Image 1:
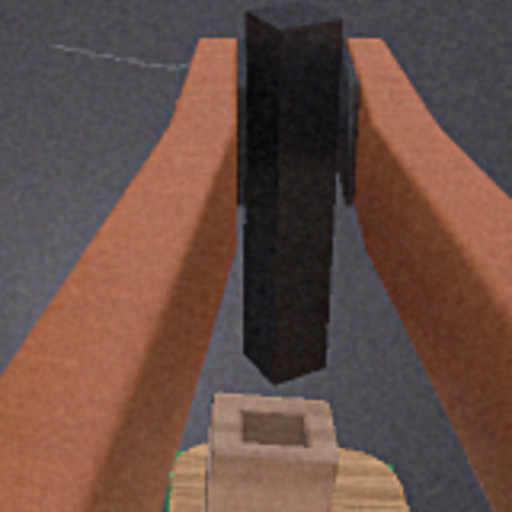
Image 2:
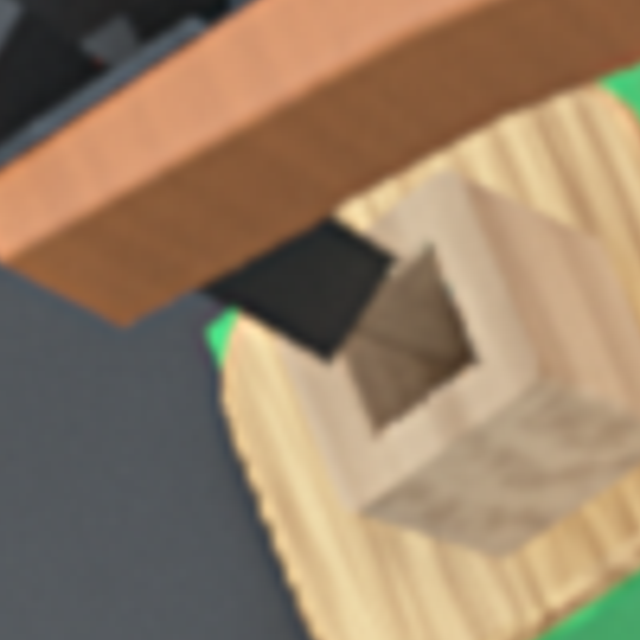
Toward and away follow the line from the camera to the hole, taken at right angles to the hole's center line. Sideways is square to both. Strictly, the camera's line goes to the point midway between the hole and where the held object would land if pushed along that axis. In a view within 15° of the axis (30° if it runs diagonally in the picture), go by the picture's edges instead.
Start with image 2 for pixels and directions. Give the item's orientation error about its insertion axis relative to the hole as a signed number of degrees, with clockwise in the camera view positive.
-28°
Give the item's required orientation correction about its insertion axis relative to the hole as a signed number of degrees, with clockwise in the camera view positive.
28°
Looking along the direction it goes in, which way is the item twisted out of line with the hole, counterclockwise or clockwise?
It's twisted 28° counterclockwise out of line.
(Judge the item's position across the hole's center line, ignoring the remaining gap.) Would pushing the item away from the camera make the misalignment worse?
No
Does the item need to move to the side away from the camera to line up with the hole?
Yes
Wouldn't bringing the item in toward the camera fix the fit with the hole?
No
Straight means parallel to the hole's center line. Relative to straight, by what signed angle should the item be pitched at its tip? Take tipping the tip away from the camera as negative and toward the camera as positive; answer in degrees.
+11°
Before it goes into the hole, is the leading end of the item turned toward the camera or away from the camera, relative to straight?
away
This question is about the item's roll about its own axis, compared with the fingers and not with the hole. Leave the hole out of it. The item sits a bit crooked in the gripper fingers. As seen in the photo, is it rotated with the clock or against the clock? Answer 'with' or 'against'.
against
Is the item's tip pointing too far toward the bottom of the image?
Yes
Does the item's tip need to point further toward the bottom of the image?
No
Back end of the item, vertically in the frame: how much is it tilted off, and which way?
4°, up
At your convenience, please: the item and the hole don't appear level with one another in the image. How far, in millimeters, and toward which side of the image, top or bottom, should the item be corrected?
Toward the bottom, 1.7 mm
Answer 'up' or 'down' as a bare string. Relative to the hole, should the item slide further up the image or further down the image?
down
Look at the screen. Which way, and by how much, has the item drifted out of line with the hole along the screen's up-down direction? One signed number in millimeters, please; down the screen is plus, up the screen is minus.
-1.7 mm
